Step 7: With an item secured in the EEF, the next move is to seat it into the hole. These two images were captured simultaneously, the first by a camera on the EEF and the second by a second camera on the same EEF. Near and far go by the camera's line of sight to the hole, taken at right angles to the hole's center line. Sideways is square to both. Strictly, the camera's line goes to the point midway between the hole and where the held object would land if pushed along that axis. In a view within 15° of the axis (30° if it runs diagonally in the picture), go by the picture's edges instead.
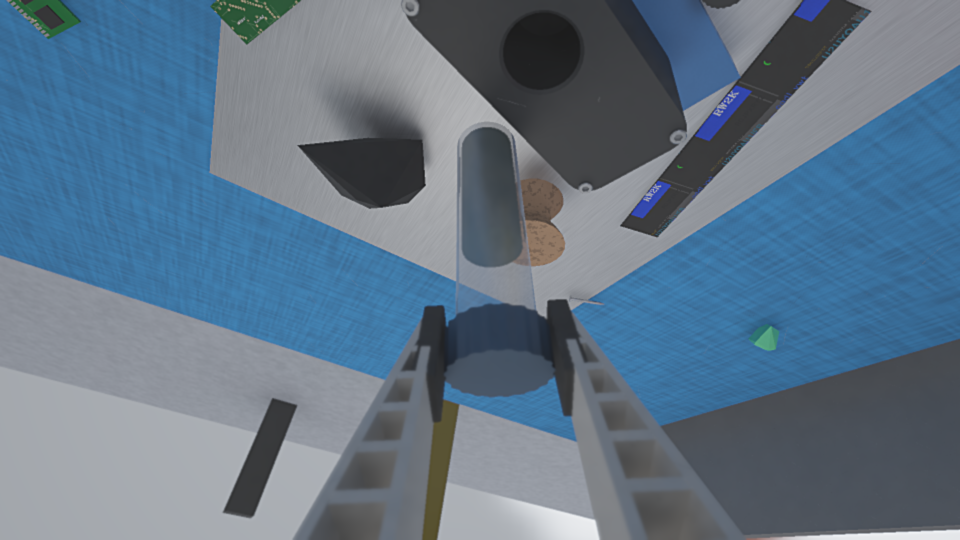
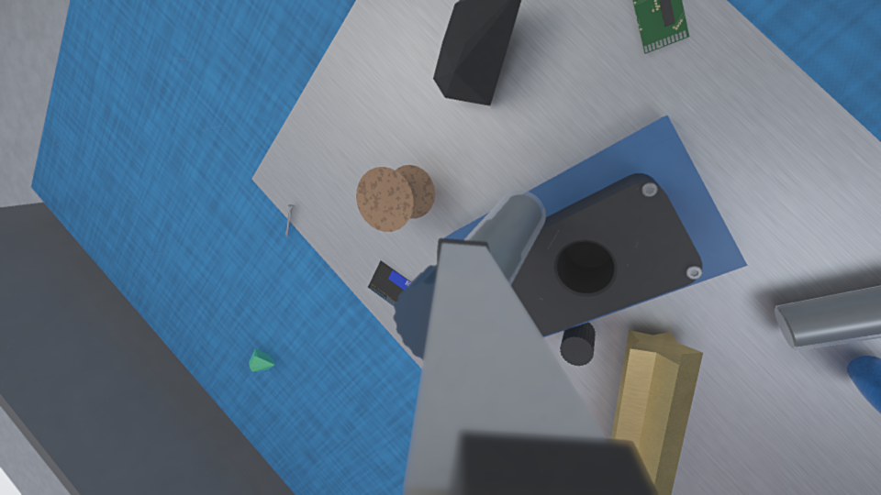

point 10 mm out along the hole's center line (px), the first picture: [539, 68]
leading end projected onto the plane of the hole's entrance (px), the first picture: [487, 140]
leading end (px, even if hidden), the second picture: [521, 213]
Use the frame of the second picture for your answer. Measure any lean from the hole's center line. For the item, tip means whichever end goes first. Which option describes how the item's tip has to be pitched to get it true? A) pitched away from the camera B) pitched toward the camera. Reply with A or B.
A
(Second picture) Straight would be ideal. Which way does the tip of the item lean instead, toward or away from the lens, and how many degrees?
Toward the lens, 8.7°
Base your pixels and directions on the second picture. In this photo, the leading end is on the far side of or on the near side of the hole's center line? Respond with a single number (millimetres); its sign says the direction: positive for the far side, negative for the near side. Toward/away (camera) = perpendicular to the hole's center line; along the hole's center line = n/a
-12.6
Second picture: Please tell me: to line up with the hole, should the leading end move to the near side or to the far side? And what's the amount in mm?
far side, 12.6 mm
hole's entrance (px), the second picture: [584, 268]
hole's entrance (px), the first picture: [541, 55]
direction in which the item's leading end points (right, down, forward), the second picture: [0.40, -0.40, 0.83]
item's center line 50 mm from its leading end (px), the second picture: [494, 250]
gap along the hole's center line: 3.9 mm
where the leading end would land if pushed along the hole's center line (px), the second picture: [522, 212]
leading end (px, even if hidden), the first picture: [486, 146]
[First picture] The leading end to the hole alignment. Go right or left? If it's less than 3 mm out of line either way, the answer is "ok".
right
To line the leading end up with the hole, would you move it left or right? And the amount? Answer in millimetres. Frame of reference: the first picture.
right, 16.5 mm
